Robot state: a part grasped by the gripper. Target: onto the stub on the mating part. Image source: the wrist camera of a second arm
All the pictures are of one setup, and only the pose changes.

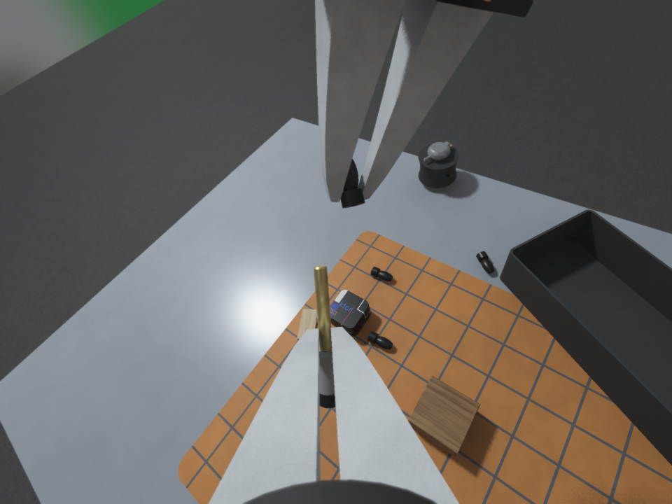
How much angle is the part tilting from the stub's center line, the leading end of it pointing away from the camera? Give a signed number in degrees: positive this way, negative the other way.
-6
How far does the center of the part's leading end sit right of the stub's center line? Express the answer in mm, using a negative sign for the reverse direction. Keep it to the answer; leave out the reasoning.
20
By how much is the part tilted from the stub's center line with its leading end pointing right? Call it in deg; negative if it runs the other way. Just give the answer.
9

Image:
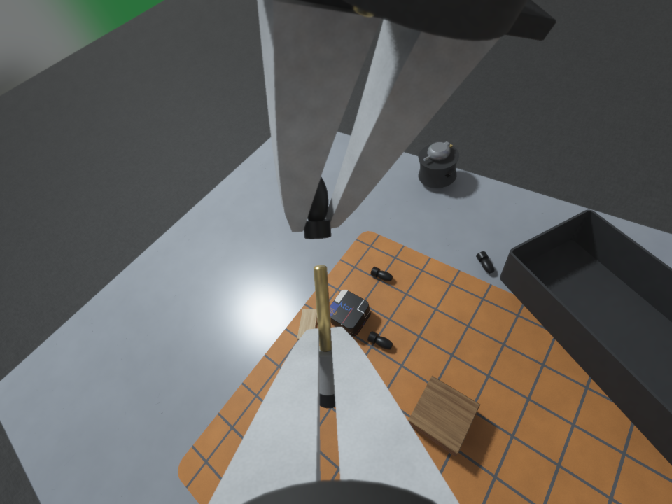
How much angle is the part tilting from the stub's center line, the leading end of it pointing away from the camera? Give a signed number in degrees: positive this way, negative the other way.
0
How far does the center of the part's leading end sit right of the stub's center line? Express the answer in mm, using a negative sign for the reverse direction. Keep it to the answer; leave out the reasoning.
0
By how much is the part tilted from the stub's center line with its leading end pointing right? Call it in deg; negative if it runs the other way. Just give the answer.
0

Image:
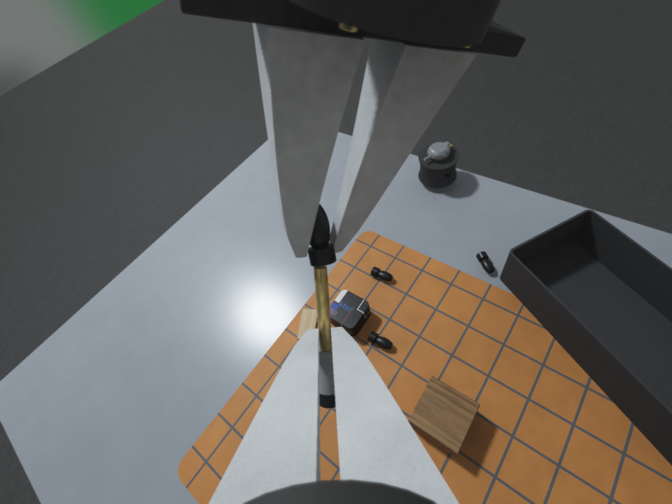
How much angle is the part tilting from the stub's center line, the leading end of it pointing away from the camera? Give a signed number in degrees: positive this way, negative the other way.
2
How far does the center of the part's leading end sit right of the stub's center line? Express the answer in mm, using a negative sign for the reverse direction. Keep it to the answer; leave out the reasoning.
2
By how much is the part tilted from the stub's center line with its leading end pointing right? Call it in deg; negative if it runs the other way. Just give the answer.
7

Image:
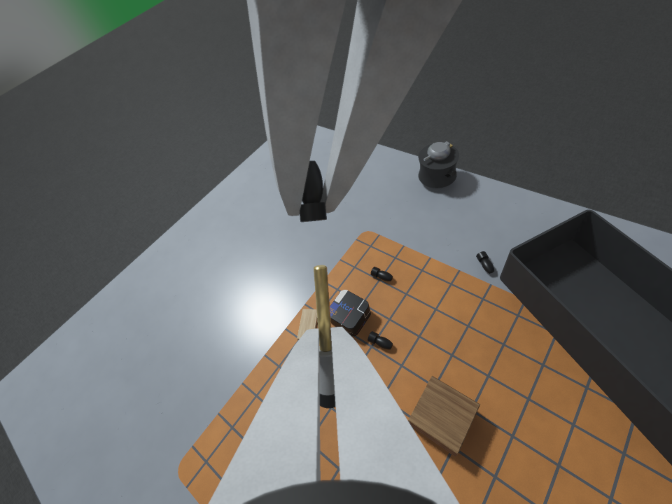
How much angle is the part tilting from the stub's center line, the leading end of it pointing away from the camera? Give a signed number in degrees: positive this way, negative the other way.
-5
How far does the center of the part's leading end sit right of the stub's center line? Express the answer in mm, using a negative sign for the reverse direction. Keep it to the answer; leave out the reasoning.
-1
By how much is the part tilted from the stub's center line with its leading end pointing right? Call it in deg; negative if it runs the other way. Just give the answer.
2

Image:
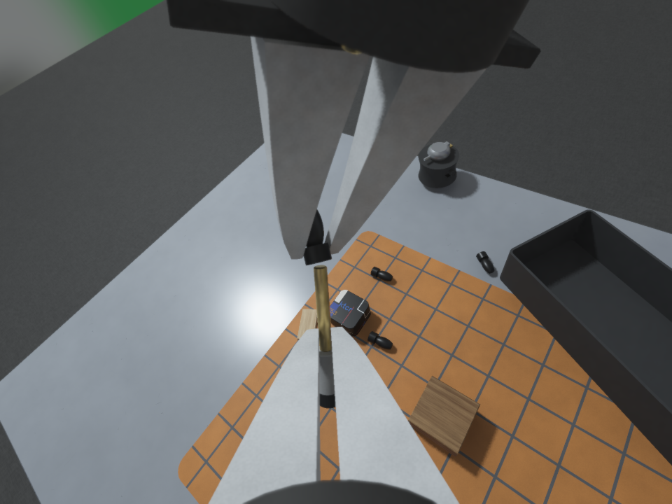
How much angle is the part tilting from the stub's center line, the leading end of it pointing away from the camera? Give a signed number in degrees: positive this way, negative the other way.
-10
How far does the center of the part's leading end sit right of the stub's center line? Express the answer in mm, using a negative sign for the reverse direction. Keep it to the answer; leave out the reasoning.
0
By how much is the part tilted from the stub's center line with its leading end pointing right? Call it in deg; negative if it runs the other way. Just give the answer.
10

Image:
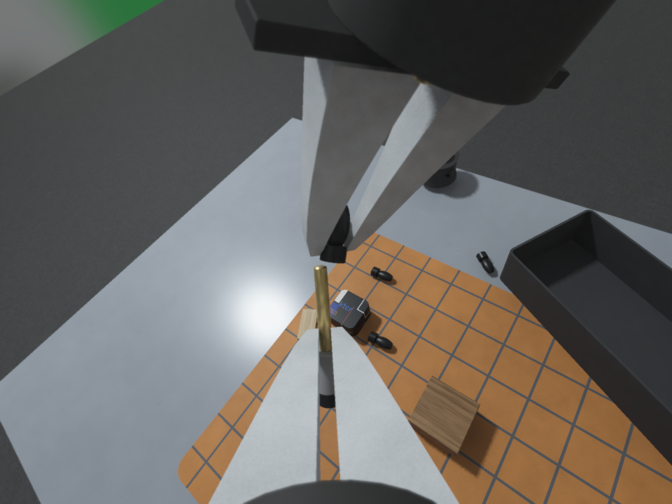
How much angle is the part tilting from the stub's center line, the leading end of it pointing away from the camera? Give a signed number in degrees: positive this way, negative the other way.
-4
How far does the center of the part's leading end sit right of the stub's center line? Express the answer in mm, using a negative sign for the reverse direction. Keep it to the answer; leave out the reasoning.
6
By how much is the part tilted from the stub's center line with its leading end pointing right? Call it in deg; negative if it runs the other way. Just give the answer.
-11

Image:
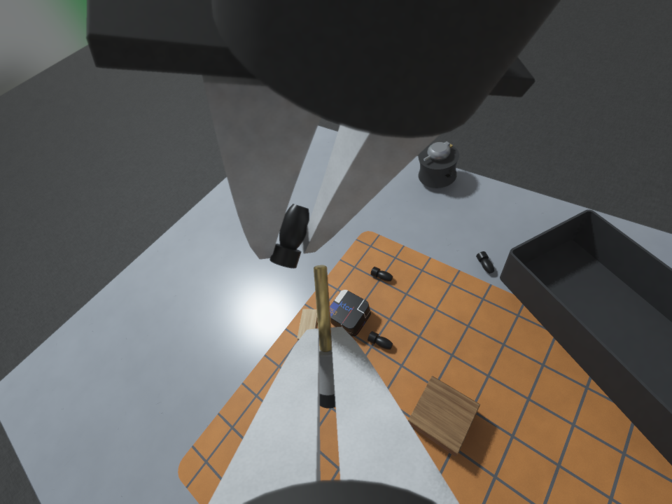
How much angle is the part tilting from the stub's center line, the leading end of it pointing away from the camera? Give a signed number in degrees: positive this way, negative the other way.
-3
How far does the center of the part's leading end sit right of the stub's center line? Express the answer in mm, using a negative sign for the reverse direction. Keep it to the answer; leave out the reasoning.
-18
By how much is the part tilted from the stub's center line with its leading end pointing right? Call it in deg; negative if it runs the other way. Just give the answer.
-22

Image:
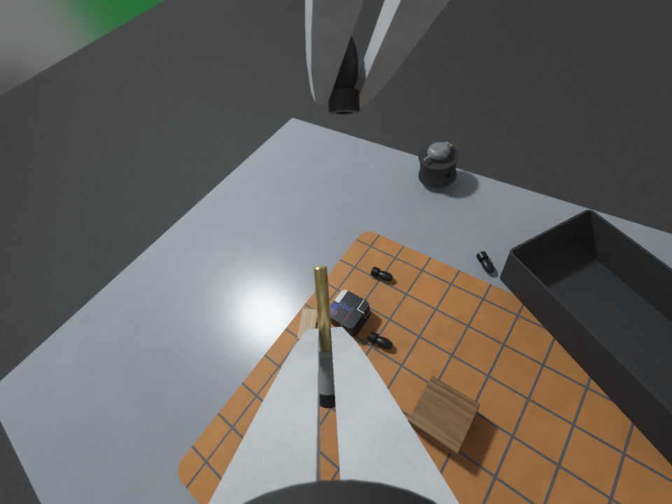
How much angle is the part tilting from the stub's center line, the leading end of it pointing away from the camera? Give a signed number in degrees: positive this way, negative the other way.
5
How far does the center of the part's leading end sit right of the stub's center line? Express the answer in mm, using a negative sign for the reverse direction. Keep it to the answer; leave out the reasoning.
15
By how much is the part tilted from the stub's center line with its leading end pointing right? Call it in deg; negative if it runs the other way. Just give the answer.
-2
